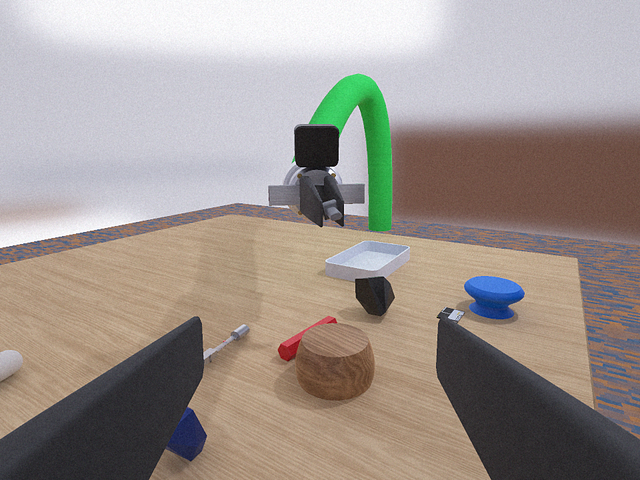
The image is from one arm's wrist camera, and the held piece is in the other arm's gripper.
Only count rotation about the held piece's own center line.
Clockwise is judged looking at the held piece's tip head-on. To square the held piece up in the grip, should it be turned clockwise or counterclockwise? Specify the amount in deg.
16° clockwise
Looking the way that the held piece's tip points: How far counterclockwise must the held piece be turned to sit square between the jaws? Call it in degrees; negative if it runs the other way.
16
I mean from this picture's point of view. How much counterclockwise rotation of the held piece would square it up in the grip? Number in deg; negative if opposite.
-16
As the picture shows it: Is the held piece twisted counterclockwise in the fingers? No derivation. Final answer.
yes
